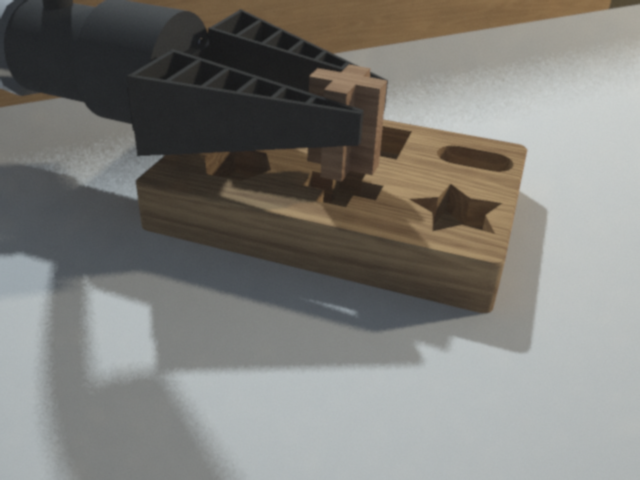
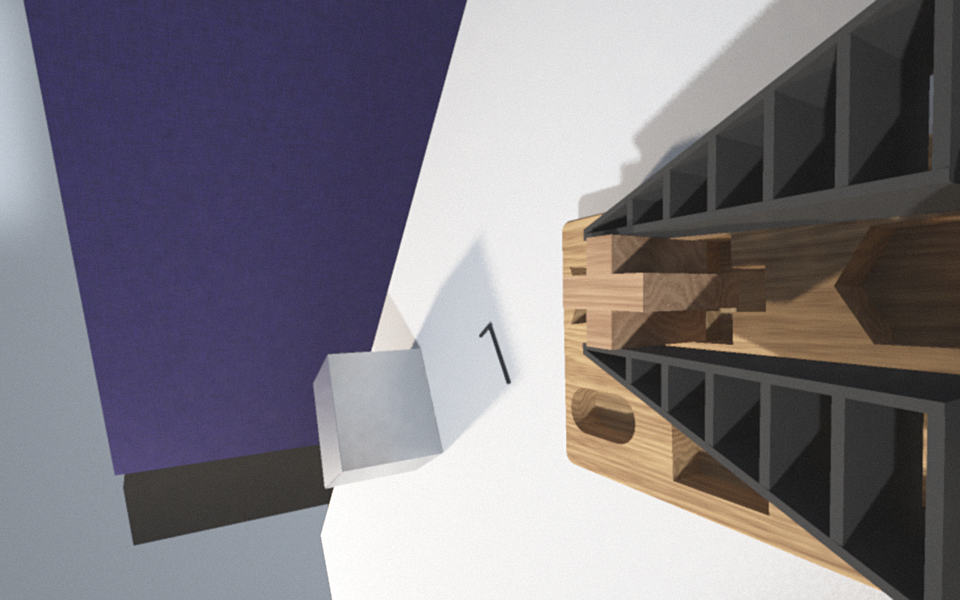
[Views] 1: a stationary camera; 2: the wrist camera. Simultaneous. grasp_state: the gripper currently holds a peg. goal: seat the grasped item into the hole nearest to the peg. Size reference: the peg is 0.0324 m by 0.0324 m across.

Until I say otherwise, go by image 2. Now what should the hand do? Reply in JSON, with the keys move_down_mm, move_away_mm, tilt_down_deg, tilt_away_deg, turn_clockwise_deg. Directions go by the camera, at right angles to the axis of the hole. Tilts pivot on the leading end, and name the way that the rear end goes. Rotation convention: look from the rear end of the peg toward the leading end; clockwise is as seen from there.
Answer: {"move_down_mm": -0.2, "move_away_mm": 0.8, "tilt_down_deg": 0, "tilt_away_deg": 0, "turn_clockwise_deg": -2}
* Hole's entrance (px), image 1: [342, 185]
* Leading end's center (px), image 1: [342, 163]
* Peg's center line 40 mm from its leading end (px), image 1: [347, 83]
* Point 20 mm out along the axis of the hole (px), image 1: [345, 148]
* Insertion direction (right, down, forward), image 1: [-0.04, 0.82, 0.57]
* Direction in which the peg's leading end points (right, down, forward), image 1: [-0.04, 0.82, 0.57]
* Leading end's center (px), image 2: [692, 291]
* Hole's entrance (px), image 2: [712, 290]
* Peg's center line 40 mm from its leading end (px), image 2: [604, 292]
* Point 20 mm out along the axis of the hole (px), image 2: [673, 290]
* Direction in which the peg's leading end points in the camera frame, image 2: [0.86, -0.02, 0.50]
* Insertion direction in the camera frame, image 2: [0.87, -0.01, 0.50]
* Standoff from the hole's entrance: 12 mm
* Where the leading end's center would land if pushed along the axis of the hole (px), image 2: [714, 291]
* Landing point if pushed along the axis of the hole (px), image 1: [341, 184]
